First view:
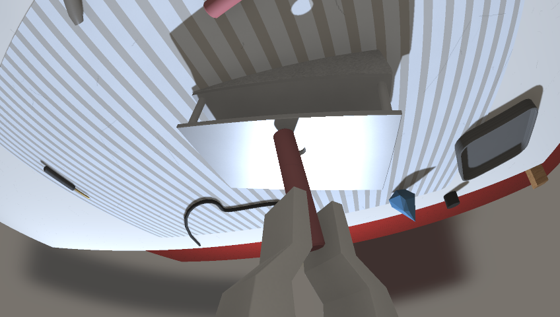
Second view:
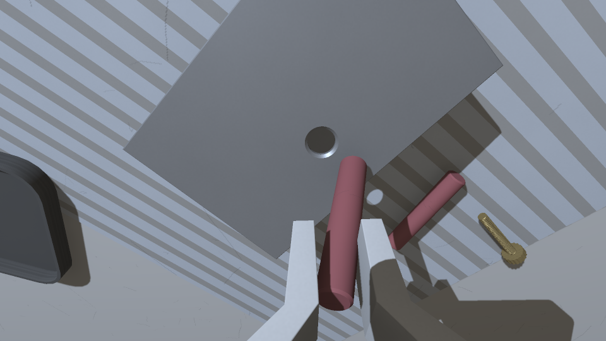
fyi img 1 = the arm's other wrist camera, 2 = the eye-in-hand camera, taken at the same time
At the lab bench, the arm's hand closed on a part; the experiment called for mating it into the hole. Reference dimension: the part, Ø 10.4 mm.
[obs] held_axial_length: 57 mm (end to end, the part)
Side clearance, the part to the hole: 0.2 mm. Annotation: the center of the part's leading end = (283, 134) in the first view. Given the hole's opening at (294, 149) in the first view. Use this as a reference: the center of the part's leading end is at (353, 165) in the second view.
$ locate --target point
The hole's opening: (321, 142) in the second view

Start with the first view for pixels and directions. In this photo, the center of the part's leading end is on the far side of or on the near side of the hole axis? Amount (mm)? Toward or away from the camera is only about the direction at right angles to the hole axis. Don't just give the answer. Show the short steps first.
The first view: tip at (283, 134), hole at (294, 149)
The second view: tip at (353, 165), hole at (321, 142)
Let g be the gap along the axis, d the offset away from the first view's camera, and s the offset to the right in the first view
s ≈ -6.7 mm
In the first view it looks -6.4 mm out along the axis: 0.83 g + 0.55 d + 0.02 s = -6.4
In the second view it looks 11.1 mm out along the axis: 0.36 g - 0.89 d + 0.27 s = 11.1
Solving: g = 1.6 mm, d = -13.8 mm
Answer: 13.8 mm to the near side

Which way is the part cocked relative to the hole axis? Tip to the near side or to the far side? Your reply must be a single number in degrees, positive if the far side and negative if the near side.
+6

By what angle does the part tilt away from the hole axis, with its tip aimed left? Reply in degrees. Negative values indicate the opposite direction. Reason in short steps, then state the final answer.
Tip at (283, 134)
50 mm back along its center line: (307, 230)
If it were straight, that would be at (266, 234)
The difference has a component of 39.5 px right
At about 2.54 px/mm, that's 39.5 / 2.54 = 15.6 mm
Its rear end leans asin(15.6 / 50) = 18° that way, so its tip points left
Answer: +18

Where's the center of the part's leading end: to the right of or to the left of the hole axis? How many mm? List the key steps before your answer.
Tip at (283, 134), hole at (294, 149)
Gap along the axis ≈ 1.6 mm
Pushed straight in, it lands at (283, 132)
Its miss has a component of 12.8 px left
Scale that way ≈ 1.91 px/mm
Offset = 12.8 / 1.91 = 6.7 mm
Answer: 6.7 mm left
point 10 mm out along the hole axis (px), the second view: (323, 152)
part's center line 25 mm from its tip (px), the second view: (346, 211)
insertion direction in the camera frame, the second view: [-0.02, -0.44, 0.90]
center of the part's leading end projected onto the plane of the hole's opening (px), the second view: (352, 163)

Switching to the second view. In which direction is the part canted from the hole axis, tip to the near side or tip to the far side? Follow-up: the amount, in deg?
9° to the near side
